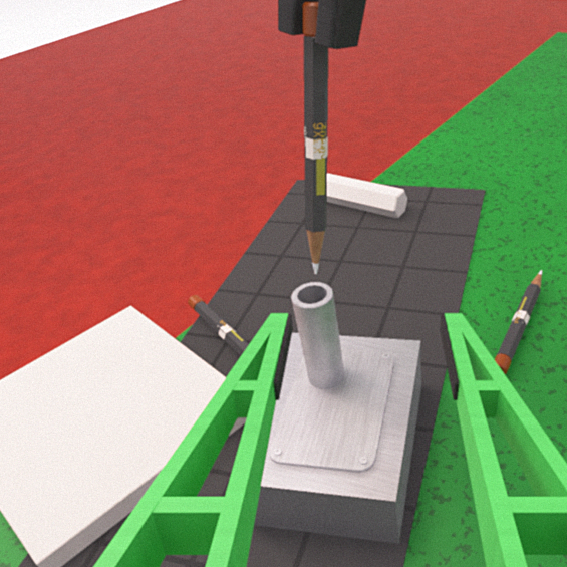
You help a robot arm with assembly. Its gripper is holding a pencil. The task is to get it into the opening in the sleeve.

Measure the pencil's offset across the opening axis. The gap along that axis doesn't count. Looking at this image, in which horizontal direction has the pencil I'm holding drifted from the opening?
To the right.

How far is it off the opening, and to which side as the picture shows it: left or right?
4 mm to the right

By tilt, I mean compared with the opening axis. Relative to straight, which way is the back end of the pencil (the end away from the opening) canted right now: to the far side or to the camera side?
Far side

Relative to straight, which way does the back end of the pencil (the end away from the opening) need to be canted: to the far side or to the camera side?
Camera side

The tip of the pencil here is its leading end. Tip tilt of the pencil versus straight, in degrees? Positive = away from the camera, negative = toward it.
-8°

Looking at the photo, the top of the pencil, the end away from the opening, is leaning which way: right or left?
right

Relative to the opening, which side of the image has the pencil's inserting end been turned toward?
Left

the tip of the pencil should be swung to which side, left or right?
right

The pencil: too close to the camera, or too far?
Too close
